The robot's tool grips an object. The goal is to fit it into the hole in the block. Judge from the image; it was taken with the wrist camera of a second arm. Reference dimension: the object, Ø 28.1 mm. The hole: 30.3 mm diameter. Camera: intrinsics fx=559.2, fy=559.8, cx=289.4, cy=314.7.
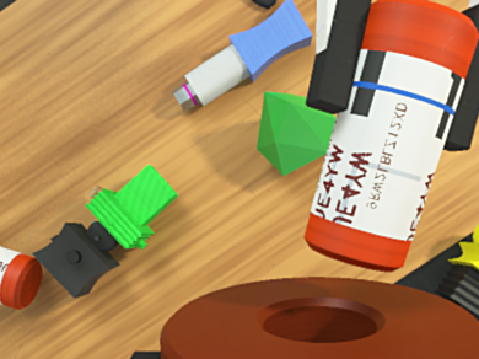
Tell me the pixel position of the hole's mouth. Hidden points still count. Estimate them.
[320, 317]
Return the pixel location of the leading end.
[351, 257]
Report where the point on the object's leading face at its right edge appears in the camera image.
[393, 269]
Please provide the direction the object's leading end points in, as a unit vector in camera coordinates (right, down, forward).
[-0.26, 0.93, 0.27]
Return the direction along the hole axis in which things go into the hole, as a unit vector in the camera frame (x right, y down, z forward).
[0.00, 0.94, 0.34]
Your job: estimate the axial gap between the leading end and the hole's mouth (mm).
14
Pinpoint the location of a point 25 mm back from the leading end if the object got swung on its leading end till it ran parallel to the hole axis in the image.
[355, 162]
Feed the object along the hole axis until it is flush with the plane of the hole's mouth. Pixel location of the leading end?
[349, 305]
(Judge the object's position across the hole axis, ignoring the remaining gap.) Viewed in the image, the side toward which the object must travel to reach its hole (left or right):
Left
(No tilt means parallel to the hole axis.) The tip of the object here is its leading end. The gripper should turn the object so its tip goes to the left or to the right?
So the tip goes to the right.
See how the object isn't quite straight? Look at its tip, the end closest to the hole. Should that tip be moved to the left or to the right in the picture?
Right
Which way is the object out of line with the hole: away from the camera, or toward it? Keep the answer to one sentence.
It is out of line away from the camera.
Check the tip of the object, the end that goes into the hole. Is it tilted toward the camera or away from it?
Toward the camera
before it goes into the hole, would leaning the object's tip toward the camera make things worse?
yes
